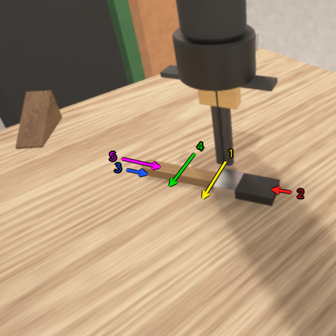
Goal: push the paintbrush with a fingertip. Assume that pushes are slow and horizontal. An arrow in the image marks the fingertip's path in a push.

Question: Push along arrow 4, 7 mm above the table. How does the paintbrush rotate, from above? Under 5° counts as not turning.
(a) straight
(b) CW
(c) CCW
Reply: c
